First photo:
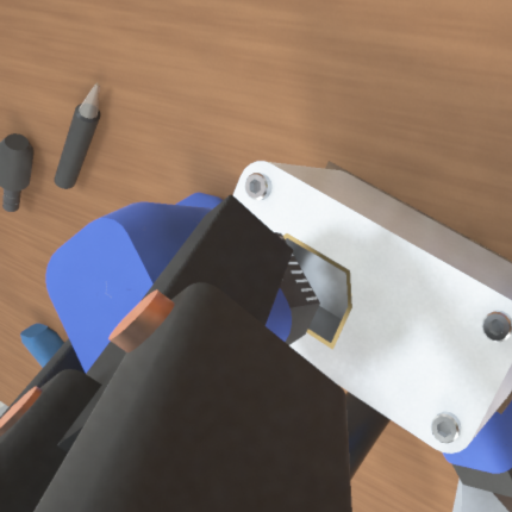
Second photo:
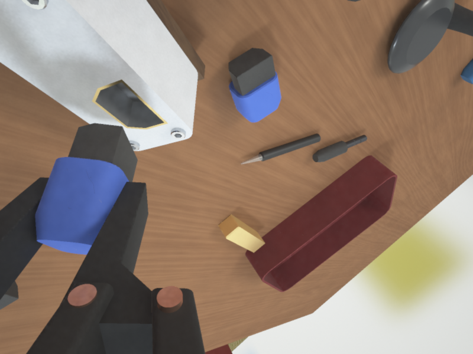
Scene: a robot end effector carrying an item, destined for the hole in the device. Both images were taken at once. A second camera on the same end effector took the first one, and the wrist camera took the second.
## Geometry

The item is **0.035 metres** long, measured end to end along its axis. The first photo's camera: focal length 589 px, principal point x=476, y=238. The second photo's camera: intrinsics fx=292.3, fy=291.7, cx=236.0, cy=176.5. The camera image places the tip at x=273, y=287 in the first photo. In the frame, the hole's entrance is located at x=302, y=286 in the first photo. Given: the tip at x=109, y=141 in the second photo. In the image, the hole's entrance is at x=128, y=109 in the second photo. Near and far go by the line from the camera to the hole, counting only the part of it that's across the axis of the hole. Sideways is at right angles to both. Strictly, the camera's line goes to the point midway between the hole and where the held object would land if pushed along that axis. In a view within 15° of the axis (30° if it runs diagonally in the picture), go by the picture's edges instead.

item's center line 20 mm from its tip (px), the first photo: x=194, y=295
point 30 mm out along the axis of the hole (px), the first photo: x=195, y=309
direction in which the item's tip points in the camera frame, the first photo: [0.27, 0.02, 0.96]
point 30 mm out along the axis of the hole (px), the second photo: x=111, y=185
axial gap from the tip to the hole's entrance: 0.014 m
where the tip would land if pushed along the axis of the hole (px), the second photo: x=117, y=108
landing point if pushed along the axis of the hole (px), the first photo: x=315, y=278
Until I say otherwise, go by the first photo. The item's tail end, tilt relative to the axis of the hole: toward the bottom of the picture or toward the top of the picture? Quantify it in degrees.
3° up
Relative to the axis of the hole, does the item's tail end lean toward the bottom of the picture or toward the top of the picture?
up
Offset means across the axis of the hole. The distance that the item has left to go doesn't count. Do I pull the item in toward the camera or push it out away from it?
Push it out away from the camera, 3 mm.
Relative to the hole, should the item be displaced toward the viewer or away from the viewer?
Away from the viewer
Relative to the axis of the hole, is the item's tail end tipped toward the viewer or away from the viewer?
toward
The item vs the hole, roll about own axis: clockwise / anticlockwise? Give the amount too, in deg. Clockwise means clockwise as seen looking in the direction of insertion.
29° clockwise
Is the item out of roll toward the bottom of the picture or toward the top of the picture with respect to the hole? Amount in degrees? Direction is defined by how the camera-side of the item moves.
29° down
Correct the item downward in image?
Yes
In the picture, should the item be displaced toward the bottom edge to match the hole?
Yes
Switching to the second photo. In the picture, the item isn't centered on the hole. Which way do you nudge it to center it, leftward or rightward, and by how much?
Rightward, 3 mm
